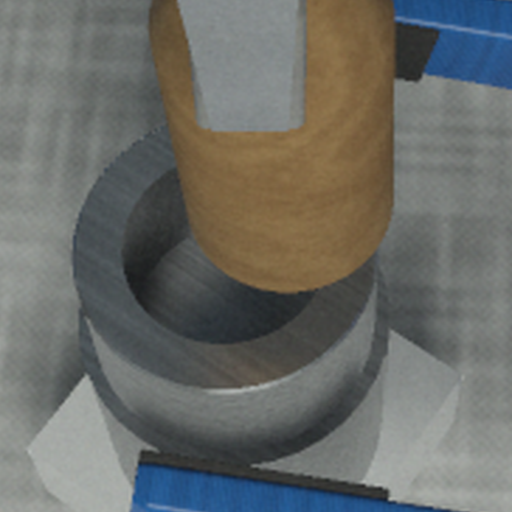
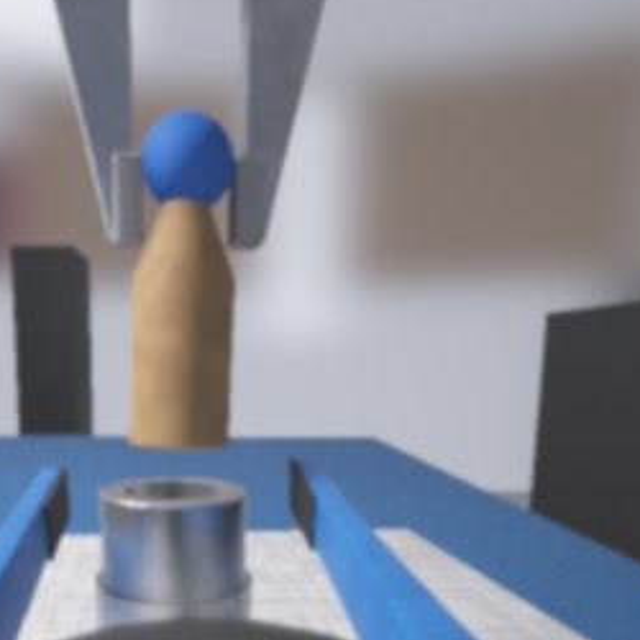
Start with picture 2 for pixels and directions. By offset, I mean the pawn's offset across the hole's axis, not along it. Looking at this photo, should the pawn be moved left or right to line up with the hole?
It should be moved left.

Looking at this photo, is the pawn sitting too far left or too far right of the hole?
It's sitting too far right.

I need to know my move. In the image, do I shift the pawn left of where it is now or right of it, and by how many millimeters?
Left of it, 1 mm

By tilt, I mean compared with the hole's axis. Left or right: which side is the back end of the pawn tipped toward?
Right

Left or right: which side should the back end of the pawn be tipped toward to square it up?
Left

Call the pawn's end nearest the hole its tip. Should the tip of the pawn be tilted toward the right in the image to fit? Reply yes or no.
yes

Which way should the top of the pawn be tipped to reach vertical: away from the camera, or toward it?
toward

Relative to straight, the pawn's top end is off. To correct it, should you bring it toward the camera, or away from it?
toward

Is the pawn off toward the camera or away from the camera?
toward the camera

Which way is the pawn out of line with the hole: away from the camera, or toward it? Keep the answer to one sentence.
It is out of line toward the camera.
